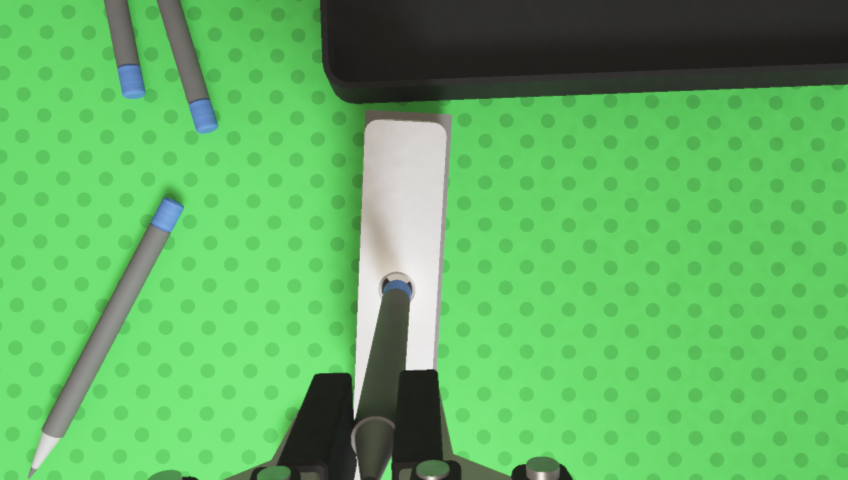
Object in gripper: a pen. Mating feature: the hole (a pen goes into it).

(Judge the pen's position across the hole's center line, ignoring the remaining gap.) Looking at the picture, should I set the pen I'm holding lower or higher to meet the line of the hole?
higher
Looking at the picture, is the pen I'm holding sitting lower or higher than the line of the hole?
lower
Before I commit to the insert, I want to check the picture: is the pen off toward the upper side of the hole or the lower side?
It's off toward the lower side in the picture.
